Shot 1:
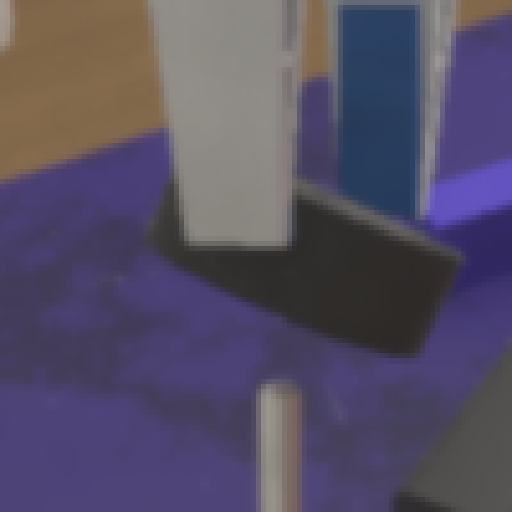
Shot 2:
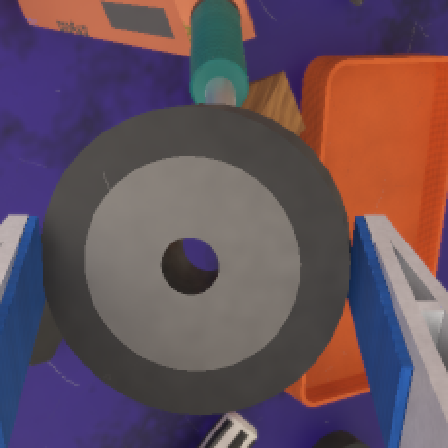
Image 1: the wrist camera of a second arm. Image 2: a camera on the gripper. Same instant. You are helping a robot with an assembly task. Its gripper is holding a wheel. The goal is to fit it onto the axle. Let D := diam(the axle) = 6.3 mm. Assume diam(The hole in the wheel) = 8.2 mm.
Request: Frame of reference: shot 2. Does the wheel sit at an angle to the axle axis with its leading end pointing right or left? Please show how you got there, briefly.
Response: Leading end at x=208, y=245
10 mm back along its center line: x=197, y=257
If it were straight, that would be at x=209, y=281
The difference has a component of 10.9 px left
At about 6.87 px/mm, that's 10.9 / 6.87 = 1.6 mm
Its back end leans asin(1.6 / 10) = 9° that way, so its leading end points right
=> right
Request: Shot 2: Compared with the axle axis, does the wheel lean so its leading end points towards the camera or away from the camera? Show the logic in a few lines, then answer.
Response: Leading end at x=208, y=245
10 mm back along its center line: x=197, y=257
If it were straight, that would be at x=209, y=281
The difference has a component of 20.9 px towards the camera
At about 5.74 px/mm, that's 20.9 / 5.74 = 3.6 mm
Its back end leans asin(3.6 / 10) = 21° that way, so its leading end points away from the camera
=> away
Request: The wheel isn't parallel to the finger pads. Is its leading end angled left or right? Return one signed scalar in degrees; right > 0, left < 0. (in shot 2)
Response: 10
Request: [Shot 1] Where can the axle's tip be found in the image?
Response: x=281, y=384
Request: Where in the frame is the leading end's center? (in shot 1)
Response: x=281, y=298
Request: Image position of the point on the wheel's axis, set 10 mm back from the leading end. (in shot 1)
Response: x=309, y=235
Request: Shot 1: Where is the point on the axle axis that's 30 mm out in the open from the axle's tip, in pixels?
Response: x=281, y=175
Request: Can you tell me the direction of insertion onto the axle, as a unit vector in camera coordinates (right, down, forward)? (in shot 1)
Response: [-0.01, 0.99, 0.13]
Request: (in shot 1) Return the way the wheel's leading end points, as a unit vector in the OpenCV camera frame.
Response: [-0.40, 0.91, 0.09]
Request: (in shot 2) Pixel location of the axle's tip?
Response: x=226, y=200
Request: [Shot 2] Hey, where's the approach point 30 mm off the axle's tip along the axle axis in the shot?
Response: x=232, y=305
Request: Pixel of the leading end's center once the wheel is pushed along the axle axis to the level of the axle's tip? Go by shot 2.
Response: x=207, y=207
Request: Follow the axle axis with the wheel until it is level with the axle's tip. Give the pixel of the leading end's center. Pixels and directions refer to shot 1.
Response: x=281, y=380
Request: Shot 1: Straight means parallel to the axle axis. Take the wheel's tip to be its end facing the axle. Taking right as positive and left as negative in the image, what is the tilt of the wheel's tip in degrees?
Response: -23°
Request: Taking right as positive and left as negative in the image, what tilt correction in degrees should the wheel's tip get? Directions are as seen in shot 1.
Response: 23°
